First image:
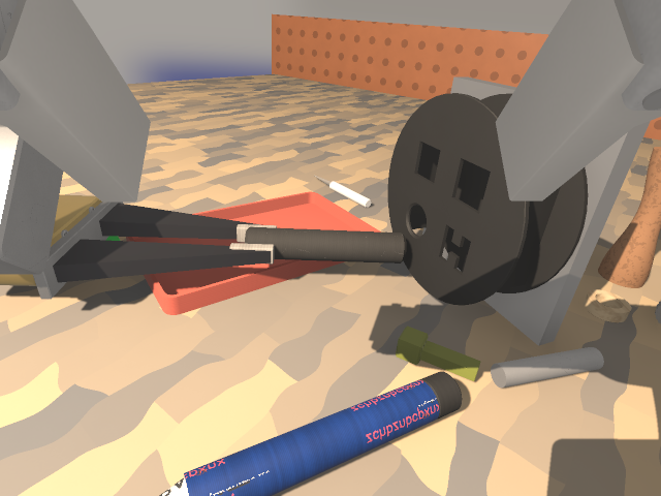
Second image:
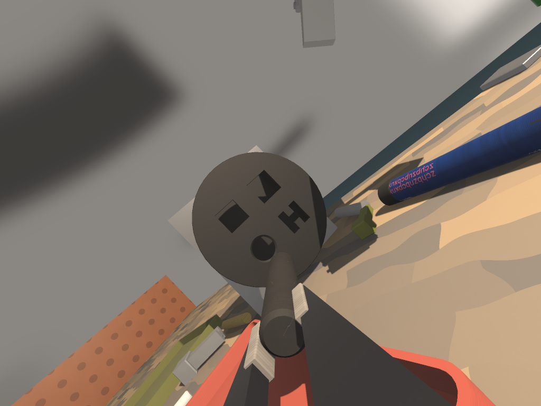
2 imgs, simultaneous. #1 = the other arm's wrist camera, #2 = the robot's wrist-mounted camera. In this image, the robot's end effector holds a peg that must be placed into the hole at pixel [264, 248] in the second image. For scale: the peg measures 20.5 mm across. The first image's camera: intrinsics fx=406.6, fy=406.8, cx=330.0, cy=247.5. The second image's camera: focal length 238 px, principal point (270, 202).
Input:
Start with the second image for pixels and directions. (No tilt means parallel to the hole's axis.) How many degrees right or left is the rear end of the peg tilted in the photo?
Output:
14° left.

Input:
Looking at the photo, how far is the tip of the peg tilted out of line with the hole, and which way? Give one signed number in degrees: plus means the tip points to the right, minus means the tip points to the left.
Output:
14°

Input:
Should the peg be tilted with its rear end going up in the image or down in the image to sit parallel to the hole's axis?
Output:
up

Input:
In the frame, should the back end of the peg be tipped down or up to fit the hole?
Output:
up

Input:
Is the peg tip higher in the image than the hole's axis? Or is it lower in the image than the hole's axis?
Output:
lower

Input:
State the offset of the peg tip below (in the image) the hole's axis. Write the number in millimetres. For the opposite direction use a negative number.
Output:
12.7

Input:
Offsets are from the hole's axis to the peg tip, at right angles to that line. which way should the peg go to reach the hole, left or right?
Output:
left

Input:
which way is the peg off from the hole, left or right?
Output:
right
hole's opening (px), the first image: (415, 220)
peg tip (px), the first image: (403, 248)
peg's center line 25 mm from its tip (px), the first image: (366, 246)
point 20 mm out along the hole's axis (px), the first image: (389, 224)
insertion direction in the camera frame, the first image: [0.92, -0.13, 0.37]
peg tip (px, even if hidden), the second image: (282, 263)
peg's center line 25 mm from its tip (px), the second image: (282, 273)
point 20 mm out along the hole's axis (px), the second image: (268, 247)
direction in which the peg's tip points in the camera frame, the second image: [0.04, -0.03, 1.00]
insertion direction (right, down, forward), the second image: [-0.20, 0.22, 0.95]
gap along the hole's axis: 6.7 mm
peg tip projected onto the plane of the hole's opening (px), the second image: (280, 263)
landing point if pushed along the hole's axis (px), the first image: (411, 246)

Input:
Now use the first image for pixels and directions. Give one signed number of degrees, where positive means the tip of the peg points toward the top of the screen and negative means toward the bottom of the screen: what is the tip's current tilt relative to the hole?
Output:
-10
